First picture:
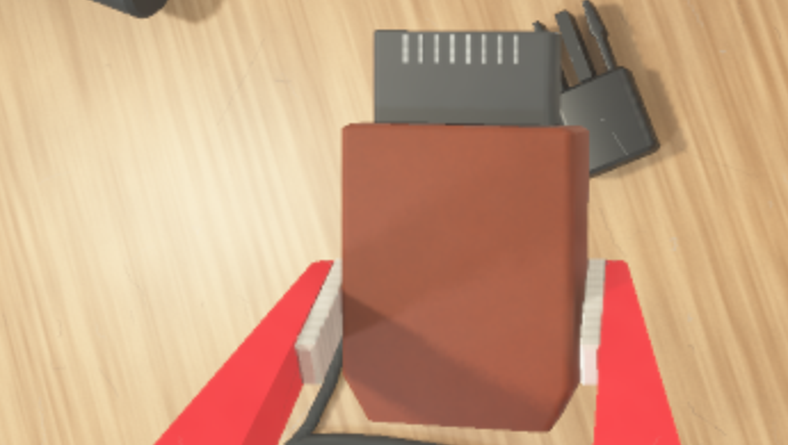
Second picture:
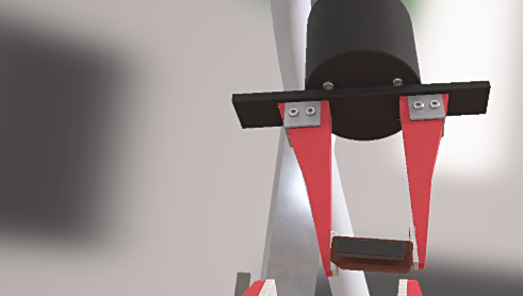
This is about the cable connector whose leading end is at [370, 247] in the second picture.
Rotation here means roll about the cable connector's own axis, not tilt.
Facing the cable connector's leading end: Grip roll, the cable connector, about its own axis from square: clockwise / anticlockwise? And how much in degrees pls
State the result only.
9° clockwise
